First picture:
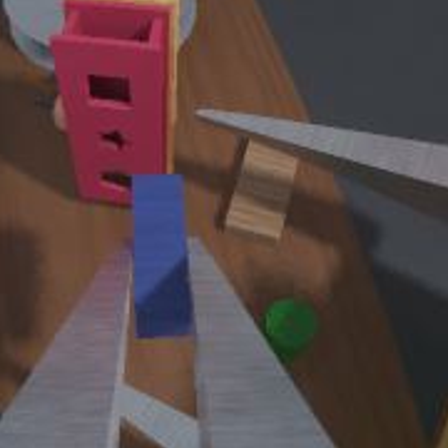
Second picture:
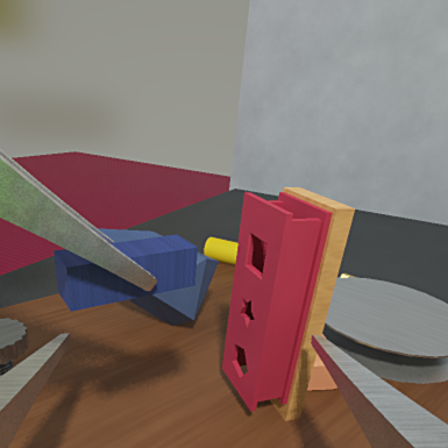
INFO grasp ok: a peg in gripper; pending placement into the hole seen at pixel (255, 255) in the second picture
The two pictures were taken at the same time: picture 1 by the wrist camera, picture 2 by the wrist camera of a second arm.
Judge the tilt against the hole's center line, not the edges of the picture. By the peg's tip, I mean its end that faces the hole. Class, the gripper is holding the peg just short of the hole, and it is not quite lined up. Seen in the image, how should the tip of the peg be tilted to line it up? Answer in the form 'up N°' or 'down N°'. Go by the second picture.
down 4.9°

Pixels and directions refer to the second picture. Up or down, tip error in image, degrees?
Up 4.9°

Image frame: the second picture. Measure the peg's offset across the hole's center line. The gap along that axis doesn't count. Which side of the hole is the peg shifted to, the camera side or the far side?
The camera side, 25.9 mm.

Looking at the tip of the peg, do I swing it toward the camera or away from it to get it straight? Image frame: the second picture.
Toward

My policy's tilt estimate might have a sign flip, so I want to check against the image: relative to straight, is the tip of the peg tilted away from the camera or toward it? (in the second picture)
The tip is tilted away from the camera.

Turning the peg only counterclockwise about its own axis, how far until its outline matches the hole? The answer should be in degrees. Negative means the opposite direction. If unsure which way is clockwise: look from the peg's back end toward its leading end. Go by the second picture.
0.0
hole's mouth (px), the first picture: (107, 92)
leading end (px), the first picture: (156, 187)
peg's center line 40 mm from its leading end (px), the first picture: (162, 320)
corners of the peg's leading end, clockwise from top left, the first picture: (131, 175), (181, 173), (179, 198), (133, 200)
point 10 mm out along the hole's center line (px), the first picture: (101, 114)
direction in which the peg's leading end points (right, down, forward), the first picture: [-0.04, -0.86, 0.51]
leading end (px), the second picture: (185, 259)
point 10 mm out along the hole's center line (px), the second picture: (235, 256)
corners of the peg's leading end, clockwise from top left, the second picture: (177, 234), (197, 247), (195, 285), (175, 270)
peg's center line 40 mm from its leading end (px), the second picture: (70, 279)
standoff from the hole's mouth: 41.4 mm
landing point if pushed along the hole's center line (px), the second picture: (288, 252)
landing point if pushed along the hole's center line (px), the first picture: (177, 80)
